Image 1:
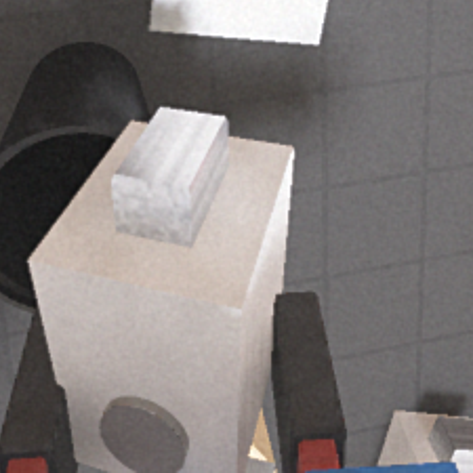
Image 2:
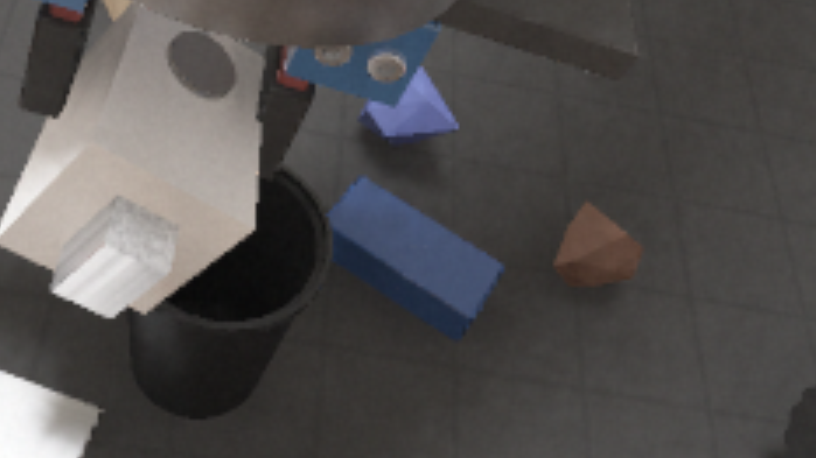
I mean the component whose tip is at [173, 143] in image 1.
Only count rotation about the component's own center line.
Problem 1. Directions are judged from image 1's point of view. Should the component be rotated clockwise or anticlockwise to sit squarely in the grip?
Anticlockwise

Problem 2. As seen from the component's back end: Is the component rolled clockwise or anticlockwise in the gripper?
Anticlockwise

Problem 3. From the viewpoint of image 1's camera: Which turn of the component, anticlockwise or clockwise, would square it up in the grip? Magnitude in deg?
19° anticlockwise
